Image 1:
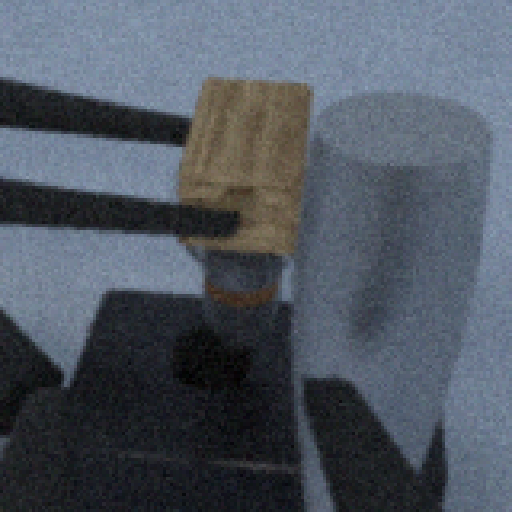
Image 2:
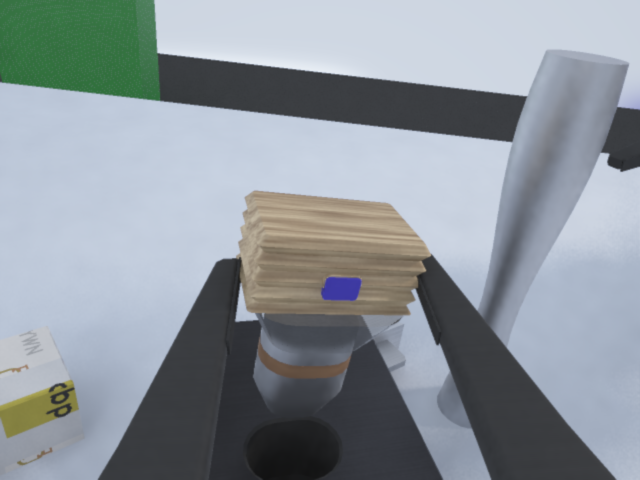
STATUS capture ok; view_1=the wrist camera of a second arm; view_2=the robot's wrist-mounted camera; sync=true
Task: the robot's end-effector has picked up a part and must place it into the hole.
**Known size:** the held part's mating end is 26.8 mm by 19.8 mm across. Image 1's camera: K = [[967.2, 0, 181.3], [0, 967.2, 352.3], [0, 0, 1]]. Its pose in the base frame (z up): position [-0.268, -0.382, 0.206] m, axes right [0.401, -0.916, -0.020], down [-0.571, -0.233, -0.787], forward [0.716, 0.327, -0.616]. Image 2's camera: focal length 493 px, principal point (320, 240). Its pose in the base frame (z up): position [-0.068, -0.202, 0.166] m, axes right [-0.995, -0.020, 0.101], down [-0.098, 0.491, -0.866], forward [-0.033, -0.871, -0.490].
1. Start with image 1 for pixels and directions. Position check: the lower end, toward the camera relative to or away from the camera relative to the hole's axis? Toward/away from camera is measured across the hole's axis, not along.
Toward
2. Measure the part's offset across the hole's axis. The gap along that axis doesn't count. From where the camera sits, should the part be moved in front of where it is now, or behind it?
behind
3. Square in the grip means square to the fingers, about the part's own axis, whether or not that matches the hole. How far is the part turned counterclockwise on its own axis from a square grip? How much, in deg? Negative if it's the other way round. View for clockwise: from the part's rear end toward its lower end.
11
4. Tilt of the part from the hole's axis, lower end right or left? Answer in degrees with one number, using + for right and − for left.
-1
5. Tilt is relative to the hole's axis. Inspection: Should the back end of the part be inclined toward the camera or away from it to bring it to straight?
The back end should be inclined 6° away from the camera.
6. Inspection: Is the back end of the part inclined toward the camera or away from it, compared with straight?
The back end is inclined 6° toward the camera.
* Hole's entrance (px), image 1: (212, 355)
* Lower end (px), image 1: (240, 325)
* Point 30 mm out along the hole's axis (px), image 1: (212, 265)
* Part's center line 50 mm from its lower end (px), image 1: (247, 170)
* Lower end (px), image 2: (292, 401)
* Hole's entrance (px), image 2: (293, 447)
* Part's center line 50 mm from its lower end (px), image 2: (326, 260)
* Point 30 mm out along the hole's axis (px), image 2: (301, 375)
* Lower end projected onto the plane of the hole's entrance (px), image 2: (290, 427)
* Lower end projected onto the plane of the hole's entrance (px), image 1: (239, 358)
